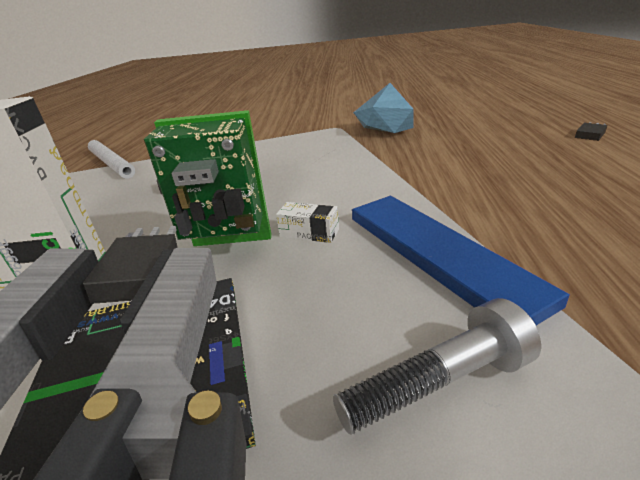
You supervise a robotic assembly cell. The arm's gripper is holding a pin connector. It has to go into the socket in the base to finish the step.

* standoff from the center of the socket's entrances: 4.4 cm
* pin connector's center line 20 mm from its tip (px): (138, 261)
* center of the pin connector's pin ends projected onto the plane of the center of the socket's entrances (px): (192, 174)

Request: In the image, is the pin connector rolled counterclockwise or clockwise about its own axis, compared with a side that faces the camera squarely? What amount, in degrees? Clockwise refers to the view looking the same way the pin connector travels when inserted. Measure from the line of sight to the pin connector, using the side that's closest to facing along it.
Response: counterclockwise, 35°
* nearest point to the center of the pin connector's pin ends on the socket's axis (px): (157, 232)
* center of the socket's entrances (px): (192, 177)
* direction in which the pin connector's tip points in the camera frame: [-0.12, -0.45, 0.88]
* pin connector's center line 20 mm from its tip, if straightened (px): (132, 266)

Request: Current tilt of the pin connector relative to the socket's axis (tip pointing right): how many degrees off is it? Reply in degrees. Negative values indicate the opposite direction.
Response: -6
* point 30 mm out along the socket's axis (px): (171, 211)
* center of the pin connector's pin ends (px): (157, 229)

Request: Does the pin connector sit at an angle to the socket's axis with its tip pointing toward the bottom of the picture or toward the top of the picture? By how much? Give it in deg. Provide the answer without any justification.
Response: down, 5°

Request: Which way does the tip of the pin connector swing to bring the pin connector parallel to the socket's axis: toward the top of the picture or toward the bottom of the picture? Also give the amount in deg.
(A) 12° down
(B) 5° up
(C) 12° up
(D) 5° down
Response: B

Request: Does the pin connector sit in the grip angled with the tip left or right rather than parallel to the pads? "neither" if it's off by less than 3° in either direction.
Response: left
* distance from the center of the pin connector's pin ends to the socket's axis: 0.1 cm
